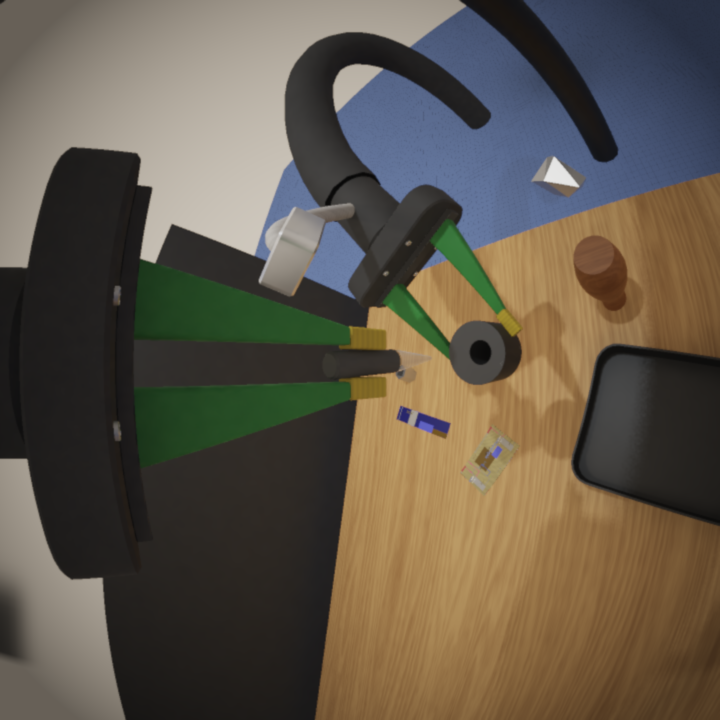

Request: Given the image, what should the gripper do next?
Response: It's lined up and straight, so push it straight in.
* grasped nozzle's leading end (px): x=430, y=358
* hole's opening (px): x=480, y=352
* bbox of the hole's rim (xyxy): [469, 339, 491, 364]
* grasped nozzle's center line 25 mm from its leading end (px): x=401, y=360
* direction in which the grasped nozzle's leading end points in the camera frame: [0.74, -0.05, 0.67]
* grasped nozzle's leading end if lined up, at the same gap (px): x=426, y=355
